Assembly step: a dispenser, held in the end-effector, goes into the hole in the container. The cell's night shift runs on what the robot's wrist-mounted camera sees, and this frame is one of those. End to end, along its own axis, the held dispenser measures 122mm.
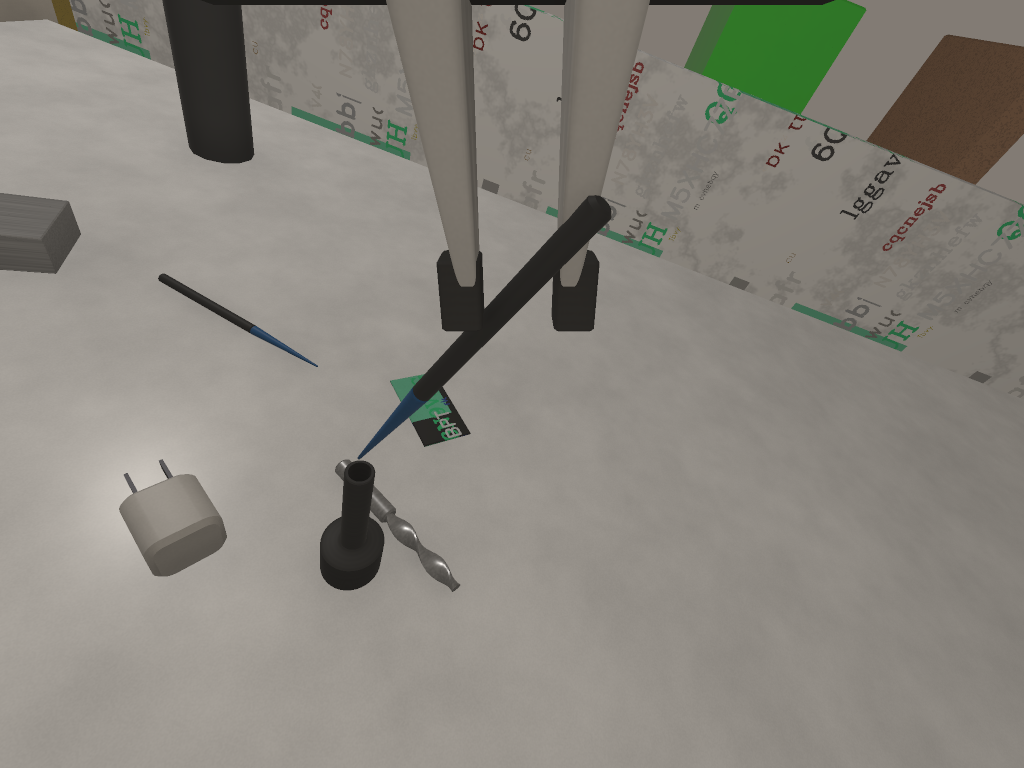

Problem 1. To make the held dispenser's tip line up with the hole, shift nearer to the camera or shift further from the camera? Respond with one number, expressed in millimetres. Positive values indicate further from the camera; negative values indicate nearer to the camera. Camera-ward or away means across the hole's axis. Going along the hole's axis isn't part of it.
-2.9
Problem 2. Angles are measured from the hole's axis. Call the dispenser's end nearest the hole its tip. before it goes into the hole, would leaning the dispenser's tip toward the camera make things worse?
no
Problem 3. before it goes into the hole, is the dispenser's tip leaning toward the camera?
no
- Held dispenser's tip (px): [359, 458]
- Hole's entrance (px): [359, 471]
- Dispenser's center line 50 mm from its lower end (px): [423, 390]
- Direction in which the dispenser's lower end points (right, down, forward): [-0.59, 0.48, 0.65]
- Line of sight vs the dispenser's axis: 30°
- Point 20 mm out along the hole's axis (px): [363, 437]
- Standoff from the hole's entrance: 4.3 mm
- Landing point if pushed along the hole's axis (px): [358, 465]
